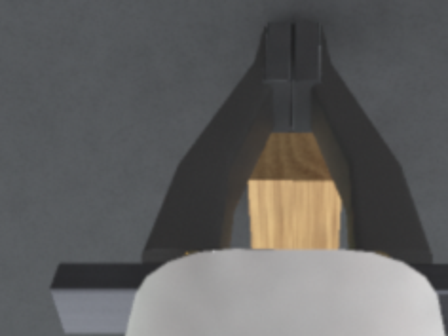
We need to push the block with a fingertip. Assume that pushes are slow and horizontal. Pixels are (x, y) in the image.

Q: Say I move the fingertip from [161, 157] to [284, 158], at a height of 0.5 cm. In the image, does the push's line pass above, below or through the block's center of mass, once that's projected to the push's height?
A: Above it

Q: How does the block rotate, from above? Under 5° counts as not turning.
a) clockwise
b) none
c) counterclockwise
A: a
